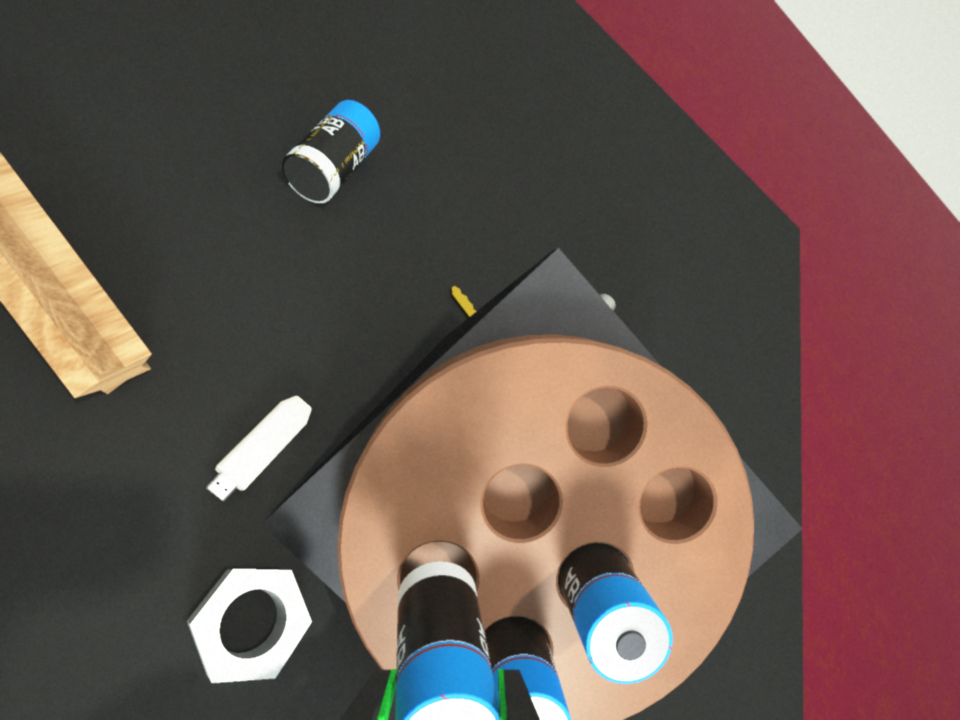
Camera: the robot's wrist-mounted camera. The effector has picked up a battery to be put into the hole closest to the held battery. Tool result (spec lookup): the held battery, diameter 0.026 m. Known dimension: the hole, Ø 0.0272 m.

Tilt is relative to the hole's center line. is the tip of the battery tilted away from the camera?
no
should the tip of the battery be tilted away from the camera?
yes
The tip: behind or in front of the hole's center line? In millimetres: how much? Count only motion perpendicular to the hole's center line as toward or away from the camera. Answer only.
In front, 0.2 mm
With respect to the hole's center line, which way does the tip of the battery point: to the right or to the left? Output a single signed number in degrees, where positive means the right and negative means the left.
-4
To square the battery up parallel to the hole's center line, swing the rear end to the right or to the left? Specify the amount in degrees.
Left, 4°
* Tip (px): (437, 594)
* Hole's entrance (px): (438, 579)
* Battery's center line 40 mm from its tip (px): (446, 701)
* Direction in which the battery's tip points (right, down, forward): [-0.14, -0.25, 0.96]
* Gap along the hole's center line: 9.6 mm
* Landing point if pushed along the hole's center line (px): (437, 579)
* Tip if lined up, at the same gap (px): (438, 595)
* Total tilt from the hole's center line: 9°
